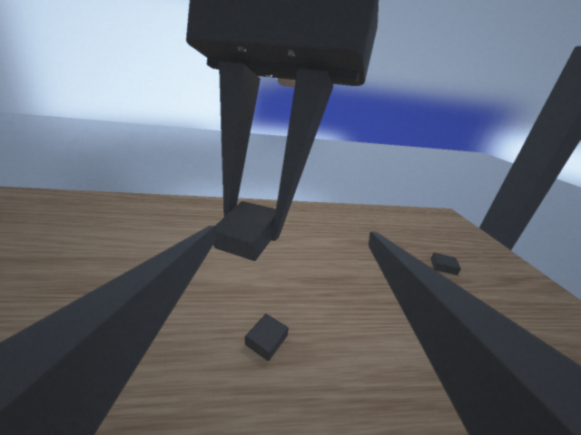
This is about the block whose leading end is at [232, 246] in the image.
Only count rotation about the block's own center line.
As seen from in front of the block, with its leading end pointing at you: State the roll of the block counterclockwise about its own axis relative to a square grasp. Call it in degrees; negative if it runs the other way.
+5
